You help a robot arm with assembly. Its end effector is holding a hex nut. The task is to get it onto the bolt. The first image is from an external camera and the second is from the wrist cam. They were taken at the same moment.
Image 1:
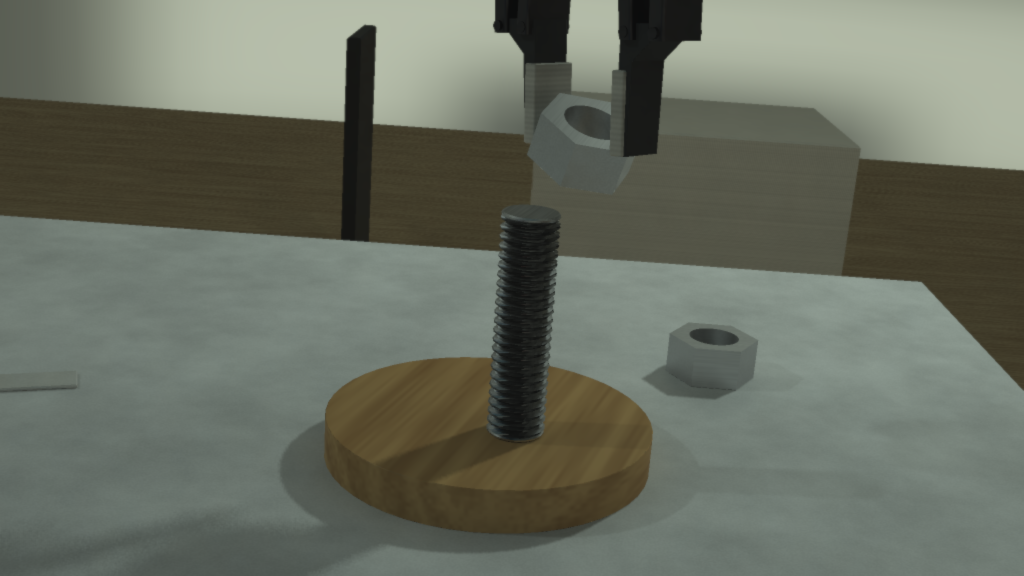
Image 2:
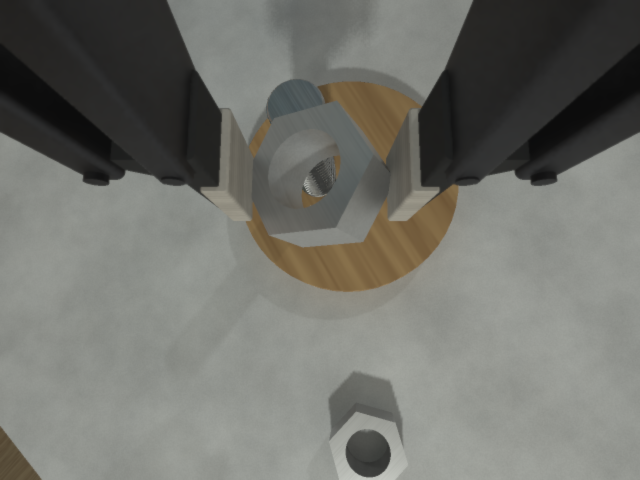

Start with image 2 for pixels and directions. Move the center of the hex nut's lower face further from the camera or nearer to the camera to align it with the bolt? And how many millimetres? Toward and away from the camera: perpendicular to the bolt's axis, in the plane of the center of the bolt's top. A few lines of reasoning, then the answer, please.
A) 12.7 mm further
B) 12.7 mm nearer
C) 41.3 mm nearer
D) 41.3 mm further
Image 2: leading end at (332, 189), bolt at (294, 104)
Image 1: leading end at (578, 164), bolt at (531, 211)
Let g be the gap along the axis, d the offset away from image 2's camera, and s the offset to the right in image 2
s ≈ 5.1 mm
In image 2 it looks -29.8 mm out along the axis: 0.5 g + 0.86 d - 0.03 s = -29.8
In image 1 it looks 20.8 mm out along the axis: 0.97 g - 0.21 d + 0.13 s = 20.8
Solving: g = 11.8 mm, d = -41.3 mm
=> D
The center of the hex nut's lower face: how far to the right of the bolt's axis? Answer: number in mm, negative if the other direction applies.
5.1
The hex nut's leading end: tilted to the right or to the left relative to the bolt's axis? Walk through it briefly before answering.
Leading end at (332, 189)
20 mm back along its center line: (303, 168)
If it were straight, that would be at (328, 169)
The difference has a component of 24.4 px to the left
At about 3.41 px/mm, that's 24.4 / 3.41 = 7.2 mm
Its tail end leans asin(7.2 / 20) = 21° that way, so its leading end points to the right
=> right
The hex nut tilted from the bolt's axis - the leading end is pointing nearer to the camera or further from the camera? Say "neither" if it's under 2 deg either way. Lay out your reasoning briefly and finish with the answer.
Leading end at (332, 189)
20 mm back along its center line: (303, 168)
If it were straight, that would be at (328, 169)
The difference has a component of 9.7 px further from the camera
At about 3.24 px/mm, that's 9.7 / 3.24 = 3.0 mm
Its tail end leans asin(3.0 / 20) = 9° that way, so its leading end points nearer to the camera
=> nearer
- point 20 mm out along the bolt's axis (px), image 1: (535, 160)
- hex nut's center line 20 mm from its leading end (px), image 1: (593, 123)
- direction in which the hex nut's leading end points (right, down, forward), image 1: [-0.27, 0.76, 0.59]
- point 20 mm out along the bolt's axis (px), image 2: (285, 74)
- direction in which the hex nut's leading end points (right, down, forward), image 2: [0.47, 0.20, 0.86]
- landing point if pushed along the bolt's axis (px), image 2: (334, 199)
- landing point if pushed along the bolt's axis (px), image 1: (575, 192)
